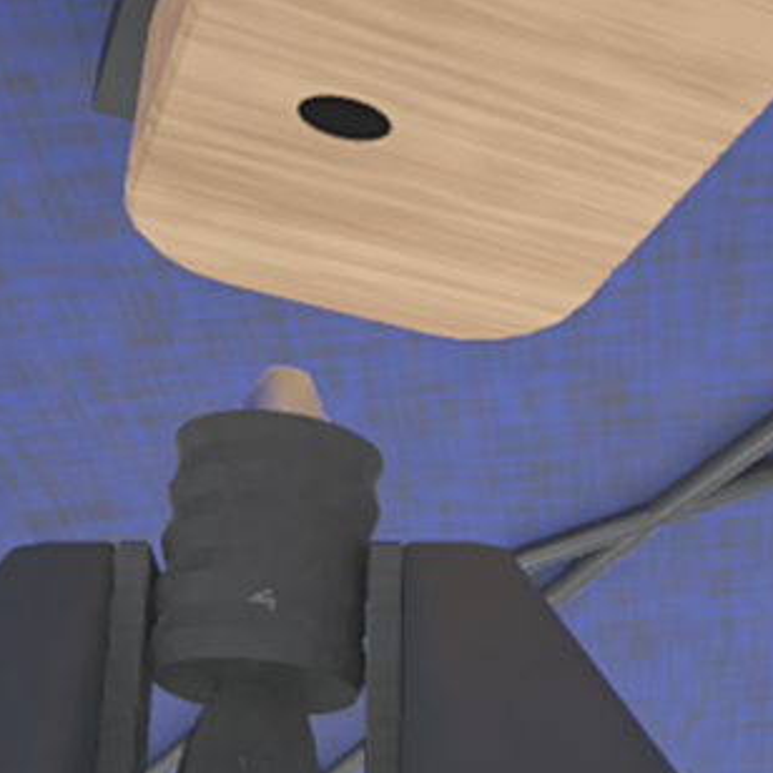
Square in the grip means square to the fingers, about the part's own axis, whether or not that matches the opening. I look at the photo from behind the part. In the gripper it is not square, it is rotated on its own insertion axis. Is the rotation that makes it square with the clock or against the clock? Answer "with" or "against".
against
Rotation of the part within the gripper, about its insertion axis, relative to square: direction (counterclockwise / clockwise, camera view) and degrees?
clockwise, 20°
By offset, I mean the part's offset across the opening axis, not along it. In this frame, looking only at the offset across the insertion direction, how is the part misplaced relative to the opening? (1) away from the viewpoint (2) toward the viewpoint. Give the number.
1
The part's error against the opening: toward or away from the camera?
Away
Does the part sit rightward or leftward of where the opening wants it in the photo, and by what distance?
Leftward, 2 mm
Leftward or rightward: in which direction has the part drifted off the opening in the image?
Leftward
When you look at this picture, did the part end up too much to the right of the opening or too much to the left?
left
